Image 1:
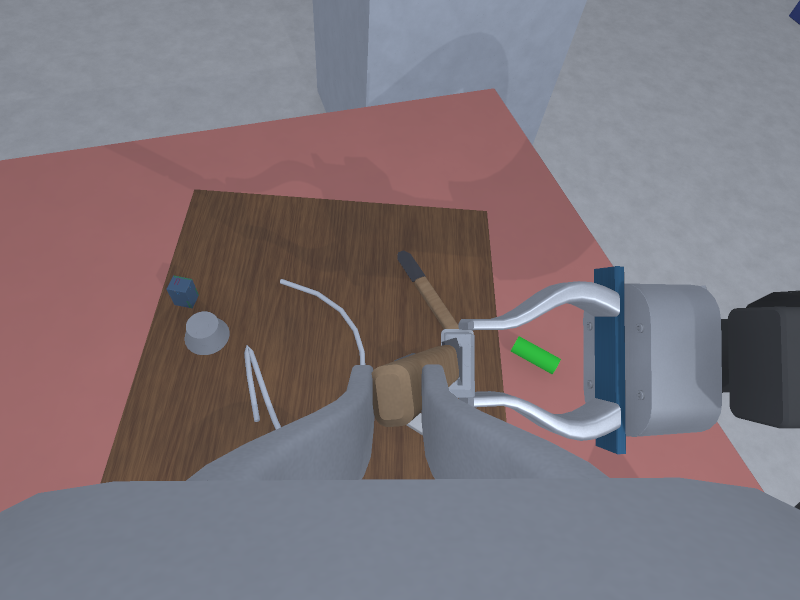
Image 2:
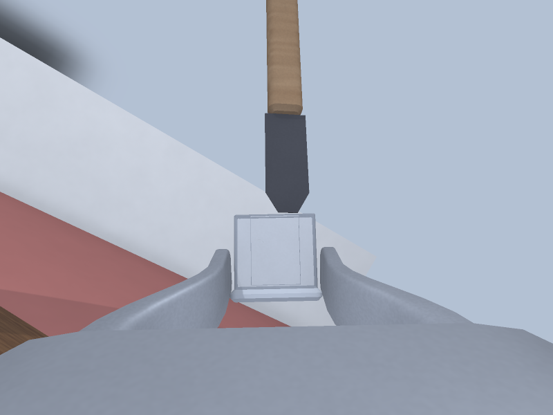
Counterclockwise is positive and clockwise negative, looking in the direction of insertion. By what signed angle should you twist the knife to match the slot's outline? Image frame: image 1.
-8°
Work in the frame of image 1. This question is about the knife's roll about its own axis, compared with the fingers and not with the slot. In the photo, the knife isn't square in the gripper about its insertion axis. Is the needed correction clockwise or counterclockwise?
Clockwise
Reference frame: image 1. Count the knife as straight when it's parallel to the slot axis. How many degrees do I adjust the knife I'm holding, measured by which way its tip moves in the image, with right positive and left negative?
-10°
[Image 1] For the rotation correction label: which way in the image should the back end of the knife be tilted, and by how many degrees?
Right, 10°
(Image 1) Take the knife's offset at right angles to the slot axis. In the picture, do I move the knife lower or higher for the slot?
Move it lower in the picture.
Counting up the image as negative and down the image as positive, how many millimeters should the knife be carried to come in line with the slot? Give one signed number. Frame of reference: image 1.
+5.1 mm
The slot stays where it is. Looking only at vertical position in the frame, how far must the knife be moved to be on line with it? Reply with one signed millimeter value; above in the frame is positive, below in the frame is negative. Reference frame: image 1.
-5.1 mm
